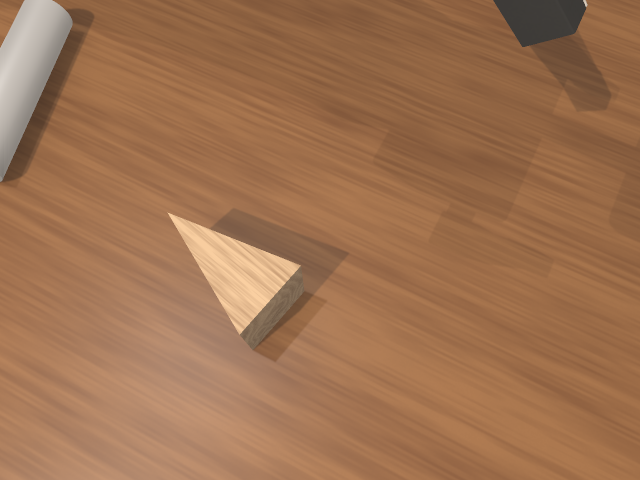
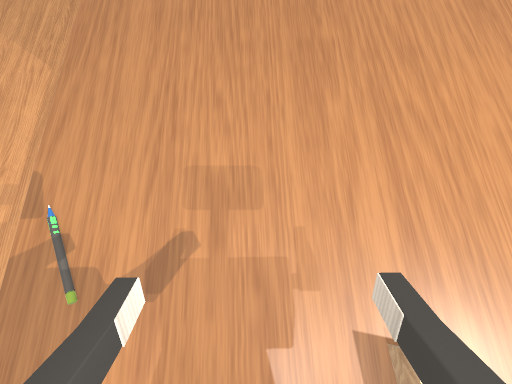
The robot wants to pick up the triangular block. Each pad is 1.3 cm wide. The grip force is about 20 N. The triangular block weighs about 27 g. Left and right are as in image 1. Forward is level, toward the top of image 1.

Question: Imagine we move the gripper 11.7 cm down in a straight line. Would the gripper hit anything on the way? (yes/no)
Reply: no
